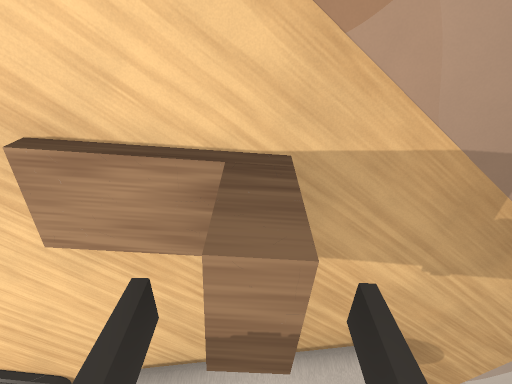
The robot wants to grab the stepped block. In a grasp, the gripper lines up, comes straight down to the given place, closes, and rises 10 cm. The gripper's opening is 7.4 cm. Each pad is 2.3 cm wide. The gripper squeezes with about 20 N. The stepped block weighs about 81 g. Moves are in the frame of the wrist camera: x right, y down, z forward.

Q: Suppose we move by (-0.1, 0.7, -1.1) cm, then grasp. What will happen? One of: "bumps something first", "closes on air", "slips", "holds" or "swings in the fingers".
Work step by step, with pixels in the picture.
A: Open fingertips: (140, 331) and (361, 335)
Their height above the table: 5.5 cm
Way in: clear.
The fingers overlap it by 0.8 cm from their tips.
Width at the pads: 2.7 cm
Once gripped, the pads press on it head-on.
Weight: about 81 g
Center of mass: (205, 229), 2.7 cm horizontally from the middle of where it's gripped
The pads can hold that.
Answer: holds
